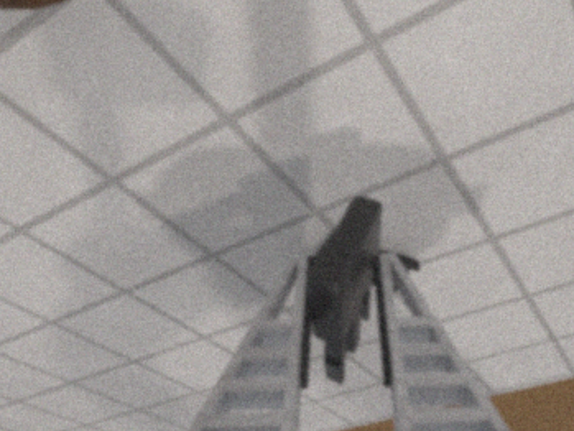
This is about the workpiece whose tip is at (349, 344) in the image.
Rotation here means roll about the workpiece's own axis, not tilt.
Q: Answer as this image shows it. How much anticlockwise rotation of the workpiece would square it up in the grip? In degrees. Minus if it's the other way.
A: 24.0

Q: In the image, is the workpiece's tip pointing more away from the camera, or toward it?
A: away

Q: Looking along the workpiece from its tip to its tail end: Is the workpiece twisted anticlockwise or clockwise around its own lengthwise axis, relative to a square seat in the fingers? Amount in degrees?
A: 24.0° anticlockwise
